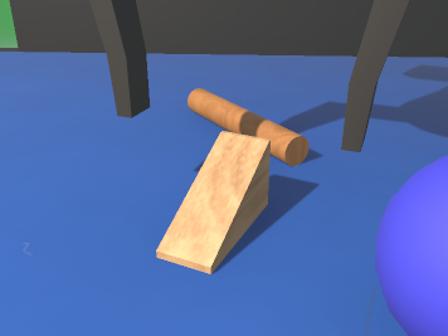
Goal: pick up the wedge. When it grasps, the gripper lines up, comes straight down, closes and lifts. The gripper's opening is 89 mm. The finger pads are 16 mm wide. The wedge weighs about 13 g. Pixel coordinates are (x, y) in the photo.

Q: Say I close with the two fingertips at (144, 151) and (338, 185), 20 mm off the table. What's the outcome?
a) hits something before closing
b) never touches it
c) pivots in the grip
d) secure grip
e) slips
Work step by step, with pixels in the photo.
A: Way in: clear.
The fingers overlap it by 12 mm from their tips.
Width at the pads: 23 mm
Once gripped, the pads press on it head-on.
Weight: about 13 g
Center of mass: (225, 197), 12 mm horizontally from the middle of where it's gripped
The pads can hold that.
Answer: d
